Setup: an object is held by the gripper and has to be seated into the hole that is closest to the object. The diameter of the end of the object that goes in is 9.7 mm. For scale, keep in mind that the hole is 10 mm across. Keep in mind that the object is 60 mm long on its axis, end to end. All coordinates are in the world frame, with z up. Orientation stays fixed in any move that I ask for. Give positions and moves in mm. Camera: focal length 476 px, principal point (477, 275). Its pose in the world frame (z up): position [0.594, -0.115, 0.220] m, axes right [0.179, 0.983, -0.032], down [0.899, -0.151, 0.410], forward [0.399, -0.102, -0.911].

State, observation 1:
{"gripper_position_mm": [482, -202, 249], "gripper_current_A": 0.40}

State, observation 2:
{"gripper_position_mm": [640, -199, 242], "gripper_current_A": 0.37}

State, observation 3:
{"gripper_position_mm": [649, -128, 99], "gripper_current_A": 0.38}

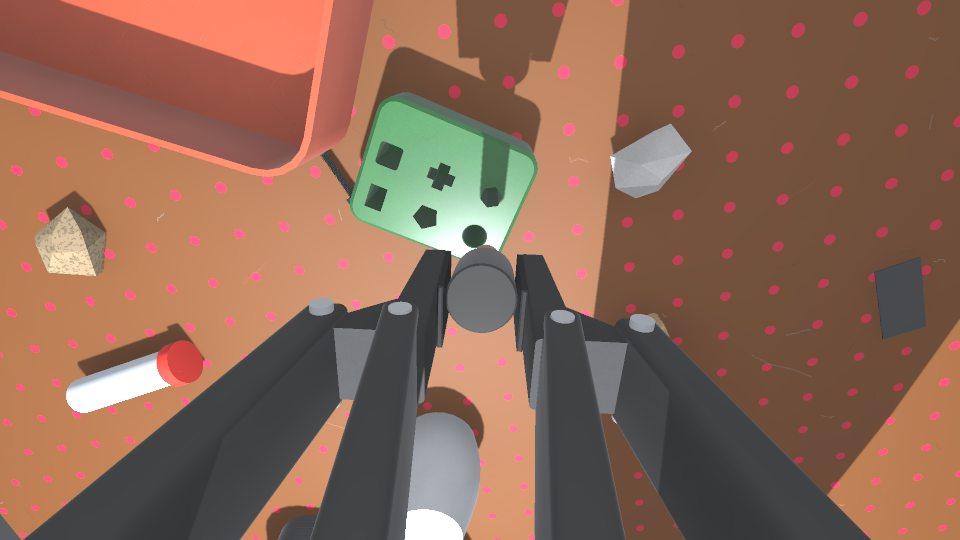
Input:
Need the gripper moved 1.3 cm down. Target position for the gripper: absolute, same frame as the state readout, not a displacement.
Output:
[649, -128, 86]

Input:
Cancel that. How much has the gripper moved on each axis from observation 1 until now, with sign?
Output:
[167, 74, -150]

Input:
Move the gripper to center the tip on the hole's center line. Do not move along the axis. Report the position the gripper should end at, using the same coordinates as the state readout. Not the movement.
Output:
[650, -134, 99]
